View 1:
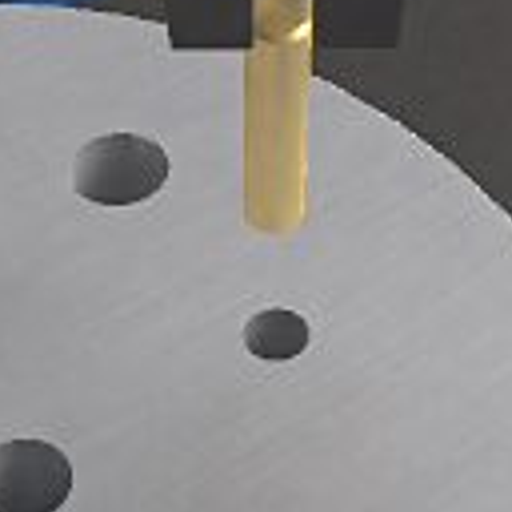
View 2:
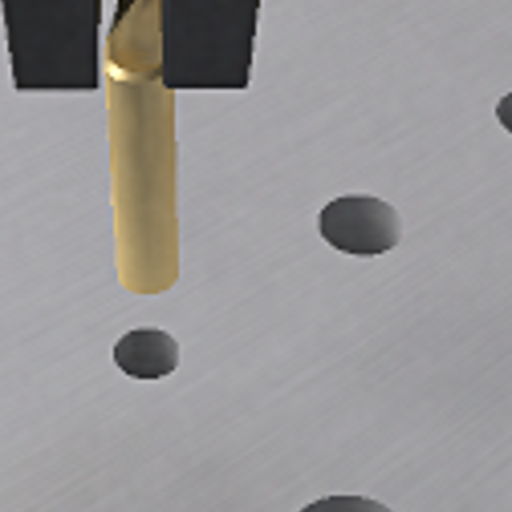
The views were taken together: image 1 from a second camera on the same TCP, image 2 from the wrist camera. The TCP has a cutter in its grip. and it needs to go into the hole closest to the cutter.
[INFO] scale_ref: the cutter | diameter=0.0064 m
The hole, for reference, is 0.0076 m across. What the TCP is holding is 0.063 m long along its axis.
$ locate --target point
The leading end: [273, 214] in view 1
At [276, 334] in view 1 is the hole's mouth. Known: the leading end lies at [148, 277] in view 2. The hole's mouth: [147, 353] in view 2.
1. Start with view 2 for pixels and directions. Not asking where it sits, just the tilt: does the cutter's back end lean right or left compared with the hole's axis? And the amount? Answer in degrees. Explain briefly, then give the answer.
Leading end at [148, 277]
30 mm back along its center line: [137, 41]
If it were straight, that would be at [148, 52]
The difference has a component of 10.3 px left
At about 11.13 px/mm, that's 10.3 / 11.13 = 0.9 mm
Its back end leans asin(0.9 / 30) = 2° that way, so its leading end points right
Answer: Left, 2°
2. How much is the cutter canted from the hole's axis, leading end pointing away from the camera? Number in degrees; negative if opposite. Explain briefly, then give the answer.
Leading end at [148, 277]
30 mm back along its center line: [137, 41]
If it were straight, that would be at [148, 52]
The difference has a component of 11.6 px farther from the camera
At about 6.88 px/mm, that's 11.6 / 6.88 = 1.7 mm
Its back end leans asin(1.7 / 30) = 3° that way, so its leading end points closer to the camera
Answer: -3
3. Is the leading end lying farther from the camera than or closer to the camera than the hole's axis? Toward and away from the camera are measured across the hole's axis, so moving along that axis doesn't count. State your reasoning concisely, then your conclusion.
View 2: leading end at [148, 277], hole at [147, 353]
View 1: leading end at [273, 214], hole at [276, 334]
Let g be the gap along the axis, d the offset away from view 2's camera, and s the offset to the right in view 2
s ≈ 0.1 mm
In view 2 it looks 7.9 mm out along the axis: 0.63 g + 0.77 d = 7.9
In view 1 it looks 12.7 mm out along the axis: 0.62 g - 0.78 d + 0.02 s = 12.7
Solving: g = 16.5 mm, d = -3.2 mm
Answer: Closer
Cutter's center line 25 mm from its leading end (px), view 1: [277, 42]
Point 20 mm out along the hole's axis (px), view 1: [273, 213]
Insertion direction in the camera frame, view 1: [-0.01, 0.81, 0.58]
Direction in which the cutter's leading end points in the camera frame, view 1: [-0.04, 0.78, 0.63]
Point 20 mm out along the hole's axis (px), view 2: [147, 231]
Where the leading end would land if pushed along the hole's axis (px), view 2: [148, 375]
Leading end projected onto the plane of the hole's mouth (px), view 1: [275, 312]
